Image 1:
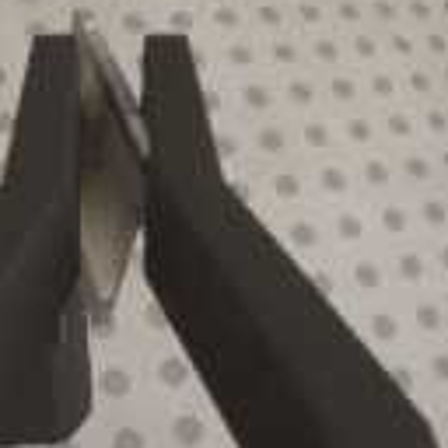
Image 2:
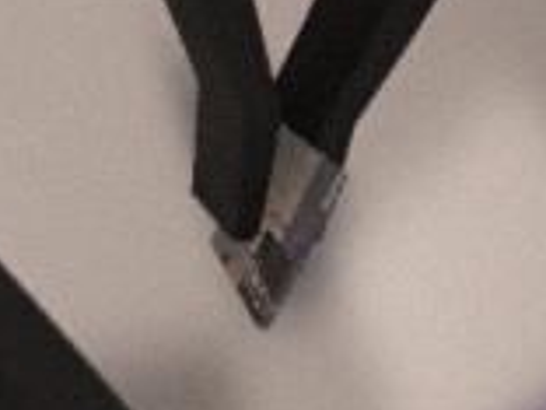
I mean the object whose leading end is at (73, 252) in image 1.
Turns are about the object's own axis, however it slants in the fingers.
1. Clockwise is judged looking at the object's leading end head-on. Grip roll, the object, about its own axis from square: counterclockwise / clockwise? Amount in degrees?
clockwise, 18 degrees

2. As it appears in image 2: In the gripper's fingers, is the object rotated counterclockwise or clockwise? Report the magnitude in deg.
clockwise, 18 degrees

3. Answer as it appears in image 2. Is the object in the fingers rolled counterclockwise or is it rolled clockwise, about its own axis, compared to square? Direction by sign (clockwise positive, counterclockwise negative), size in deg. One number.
18

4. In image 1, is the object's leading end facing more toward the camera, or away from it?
away

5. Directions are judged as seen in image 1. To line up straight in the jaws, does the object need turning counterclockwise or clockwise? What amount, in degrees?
clockwise, 18 degrees
